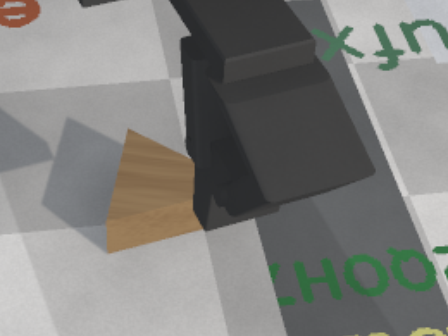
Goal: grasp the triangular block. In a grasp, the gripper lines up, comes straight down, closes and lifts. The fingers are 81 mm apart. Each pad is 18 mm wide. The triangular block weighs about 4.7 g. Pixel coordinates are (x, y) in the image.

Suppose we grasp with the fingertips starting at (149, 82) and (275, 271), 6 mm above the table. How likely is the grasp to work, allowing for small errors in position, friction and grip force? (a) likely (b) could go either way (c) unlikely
b
